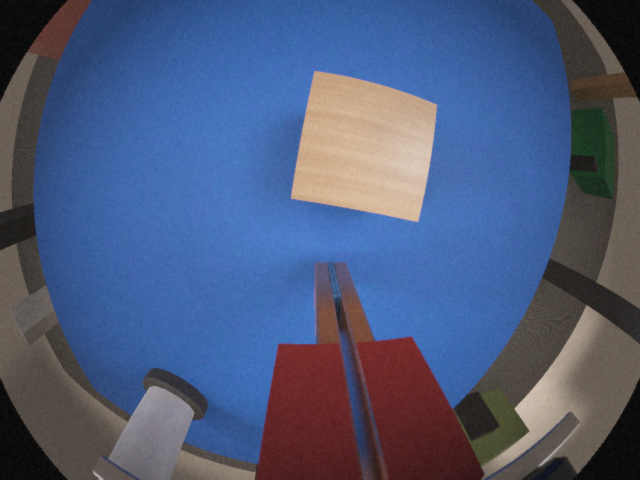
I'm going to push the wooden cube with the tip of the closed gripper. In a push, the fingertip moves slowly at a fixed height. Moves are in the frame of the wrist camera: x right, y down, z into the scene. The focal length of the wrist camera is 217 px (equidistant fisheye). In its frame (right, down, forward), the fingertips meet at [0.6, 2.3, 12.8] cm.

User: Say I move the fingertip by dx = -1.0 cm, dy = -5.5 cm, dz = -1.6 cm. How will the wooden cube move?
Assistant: It slides, and turns clockwise by about 20° (seen from above).

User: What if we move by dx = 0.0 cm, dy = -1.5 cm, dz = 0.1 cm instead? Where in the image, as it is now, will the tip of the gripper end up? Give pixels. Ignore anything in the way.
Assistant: [329, 253]

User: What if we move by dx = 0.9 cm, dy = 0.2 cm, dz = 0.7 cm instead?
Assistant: [344, 279]

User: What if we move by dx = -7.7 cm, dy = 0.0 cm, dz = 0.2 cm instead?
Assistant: [212, 274]

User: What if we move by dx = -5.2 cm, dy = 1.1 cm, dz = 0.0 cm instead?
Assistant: [246, 293]

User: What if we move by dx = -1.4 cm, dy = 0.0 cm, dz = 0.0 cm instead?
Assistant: [306, 277]

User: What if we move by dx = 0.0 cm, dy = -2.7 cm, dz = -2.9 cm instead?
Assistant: [332, 230]
